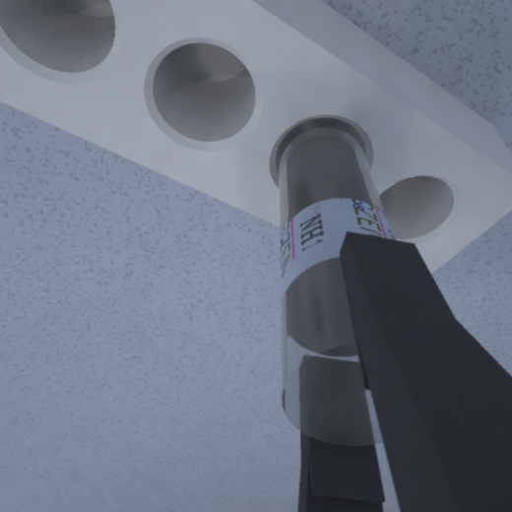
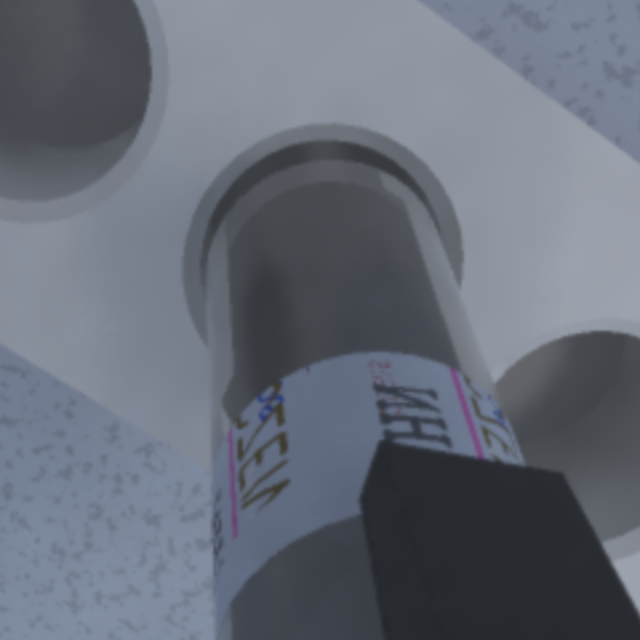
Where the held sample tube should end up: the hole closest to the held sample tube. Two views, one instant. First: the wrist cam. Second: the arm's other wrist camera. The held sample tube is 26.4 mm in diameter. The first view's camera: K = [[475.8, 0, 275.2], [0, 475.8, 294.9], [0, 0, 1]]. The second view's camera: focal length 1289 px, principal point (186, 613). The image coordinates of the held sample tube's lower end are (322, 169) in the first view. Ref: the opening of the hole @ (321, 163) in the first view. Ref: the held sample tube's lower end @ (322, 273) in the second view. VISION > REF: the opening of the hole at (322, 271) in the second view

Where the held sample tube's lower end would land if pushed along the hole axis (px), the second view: (321, 267)
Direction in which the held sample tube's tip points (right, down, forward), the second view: [0.00, -0.63, 0.77]
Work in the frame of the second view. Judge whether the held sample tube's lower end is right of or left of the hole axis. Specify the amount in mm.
Left, 0.1 mm
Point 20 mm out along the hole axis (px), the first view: (328, 205)
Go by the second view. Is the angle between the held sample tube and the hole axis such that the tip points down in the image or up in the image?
Up
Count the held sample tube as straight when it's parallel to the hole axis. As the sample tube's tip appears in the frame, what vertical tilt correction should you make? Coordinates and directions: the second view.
Tip tilted down
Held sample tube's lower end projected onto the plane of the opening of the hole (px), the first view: (321, 164)
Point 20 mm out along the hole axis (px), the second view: (332, 320)
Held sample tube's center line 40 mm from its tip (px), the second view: (359, 467)
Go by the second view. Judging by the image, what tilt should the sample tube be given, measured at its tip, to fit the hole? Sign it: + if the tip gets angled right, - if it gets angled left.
2°
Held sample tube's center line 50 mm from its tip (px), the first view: (339, 265)
